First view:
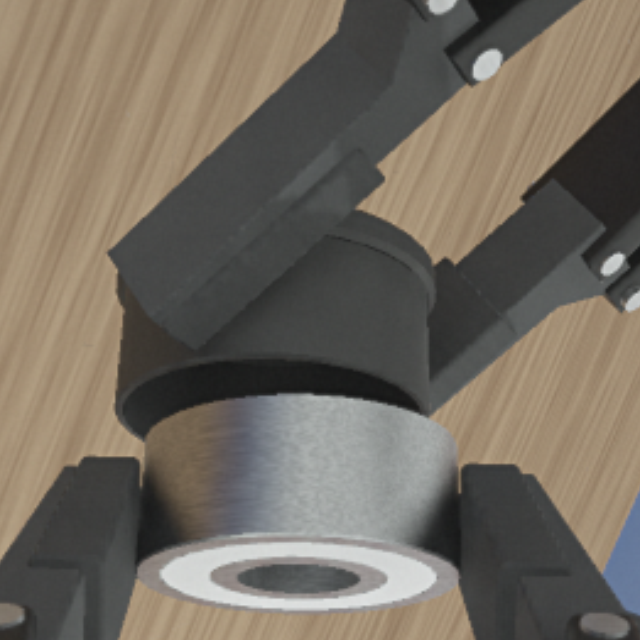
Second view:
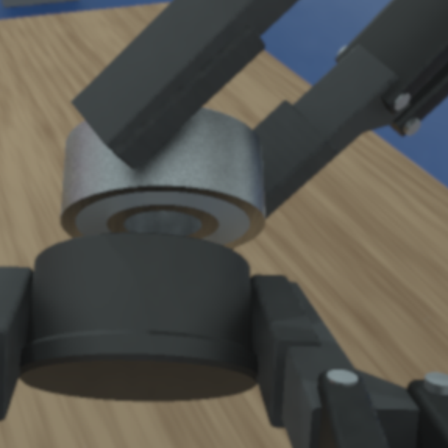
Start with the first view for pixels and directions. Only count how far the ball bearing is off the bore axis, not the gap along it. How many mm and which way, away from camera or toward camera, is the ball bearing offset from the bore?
6.6 mm toward the camera.
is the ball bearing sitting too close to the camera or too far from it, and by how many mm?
too close to the camera, 6.6 mm
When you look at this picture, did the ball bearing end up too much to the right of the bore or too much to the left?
right
